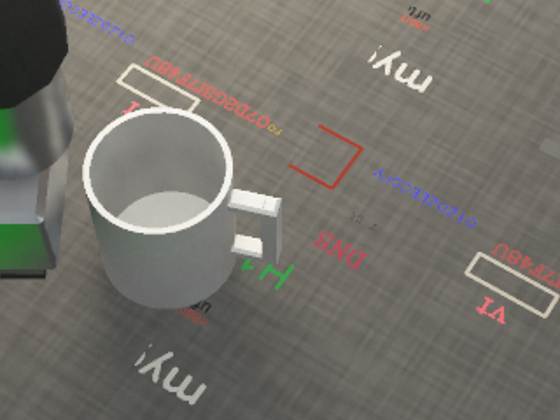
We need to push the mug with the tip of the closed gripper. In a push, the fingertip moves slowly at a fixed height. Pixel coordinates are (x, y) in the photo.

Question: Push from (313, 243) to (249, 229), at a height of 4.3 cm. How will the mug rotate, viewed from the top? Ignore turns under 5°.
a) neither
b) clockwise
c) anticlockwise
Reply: a
